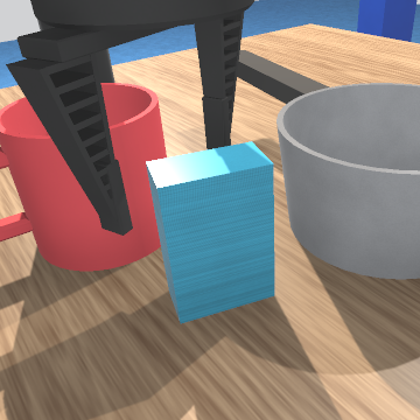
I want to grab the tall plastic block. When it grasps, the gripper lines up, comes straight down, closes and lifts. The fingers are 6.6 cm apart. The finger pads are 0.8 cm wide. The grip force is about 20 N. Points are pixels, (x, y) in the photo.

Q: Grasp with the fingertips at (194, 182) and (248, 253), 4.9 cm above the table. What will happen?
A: It's held firmly, and lifts cleanly.
